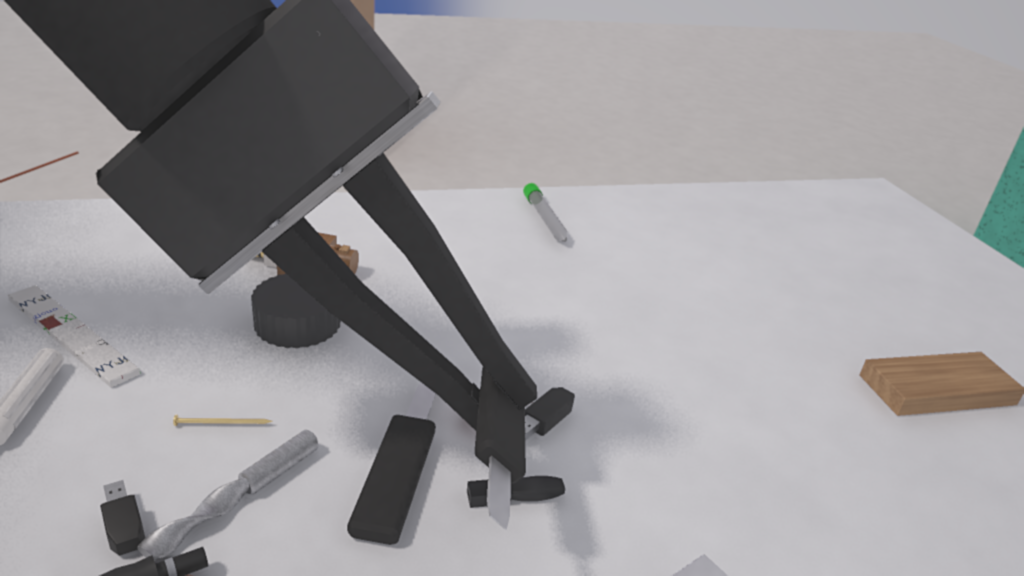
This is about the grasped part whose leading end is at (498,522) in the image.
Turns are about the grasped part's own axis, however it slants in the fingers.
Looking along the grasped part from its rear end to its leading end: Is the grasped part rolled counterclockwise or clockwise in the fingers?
clockwise
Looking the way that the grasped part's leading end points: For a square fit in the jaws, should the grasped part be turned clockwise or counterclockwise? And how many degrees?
counterclockwise, 6.2 deg
